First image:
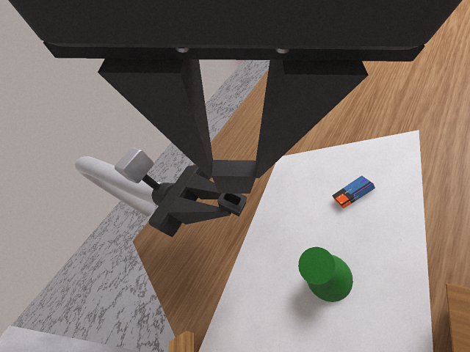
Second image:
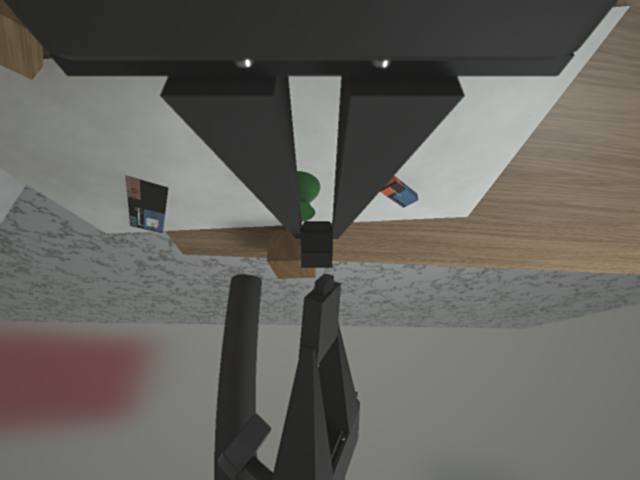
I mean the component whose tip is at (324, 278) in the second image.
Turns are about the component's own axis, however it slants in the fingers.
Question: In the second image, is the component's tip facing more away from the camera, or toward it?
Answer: toward
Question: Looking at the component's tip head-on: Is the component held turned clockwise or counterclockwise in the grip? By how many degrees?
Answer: 0°
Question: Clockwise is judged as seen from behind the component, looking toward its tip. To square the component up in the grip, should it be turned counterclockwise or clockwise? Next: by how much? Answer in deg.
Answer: 0°
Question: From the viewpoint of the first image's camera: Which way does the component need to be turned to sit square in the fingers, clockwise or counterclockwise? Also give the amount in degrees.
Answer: 0°
